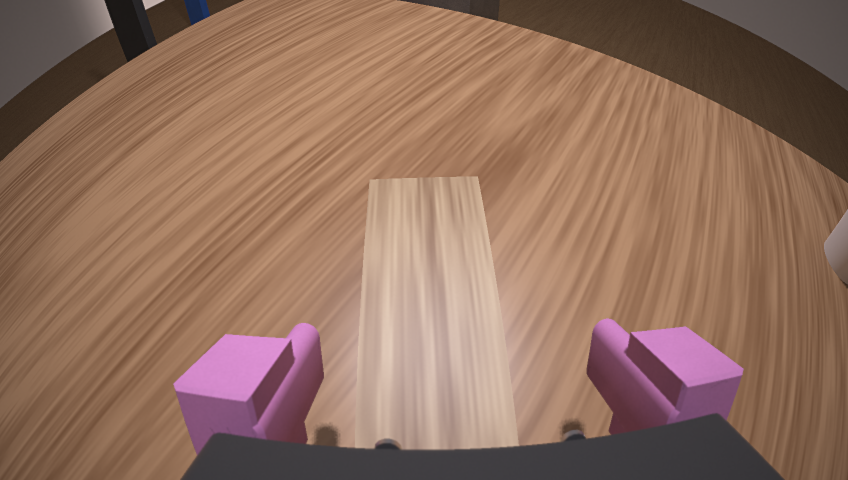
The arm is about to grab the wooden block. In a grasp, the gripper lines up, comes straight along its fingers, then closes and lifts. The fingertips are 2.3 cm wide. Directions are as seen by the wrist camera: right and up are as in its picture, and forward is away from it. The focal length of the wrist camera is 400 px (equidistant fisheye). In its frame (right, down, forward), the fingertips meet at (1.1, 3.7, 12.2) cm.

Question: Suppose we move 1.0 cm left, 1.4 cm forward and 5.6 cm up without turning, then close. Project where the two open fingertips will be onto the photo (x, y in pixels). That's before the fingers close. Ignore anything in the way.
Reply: (303, 185) and (550, 184)

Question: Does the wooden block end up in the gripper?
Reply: No
